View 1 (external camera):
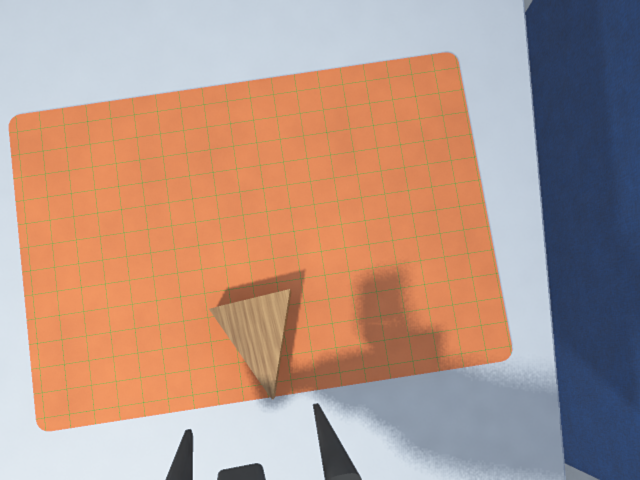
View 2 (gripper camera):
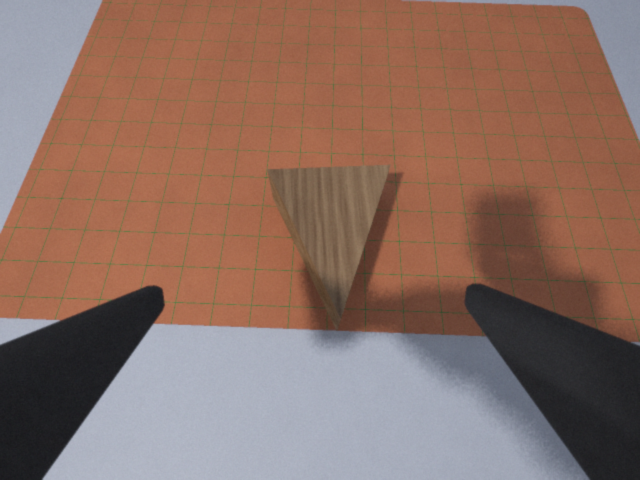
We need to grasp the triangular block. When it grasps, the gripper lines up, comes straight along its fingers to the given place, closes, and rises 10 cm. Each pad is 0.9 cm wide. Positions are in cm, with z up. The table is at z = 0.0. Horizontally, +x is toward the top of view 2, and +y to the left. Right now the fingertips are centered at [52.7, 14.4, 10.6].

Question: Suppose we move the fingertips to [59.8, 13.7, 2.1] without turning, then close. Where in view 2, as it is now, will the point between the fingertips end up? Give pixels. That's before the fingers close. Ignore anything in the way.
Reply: [327, 221]

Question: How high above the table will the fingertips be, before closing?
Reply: 2.1 cm

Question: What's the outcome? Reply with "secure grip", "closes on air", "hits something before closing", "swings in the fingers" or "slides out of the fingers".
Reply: secure grip
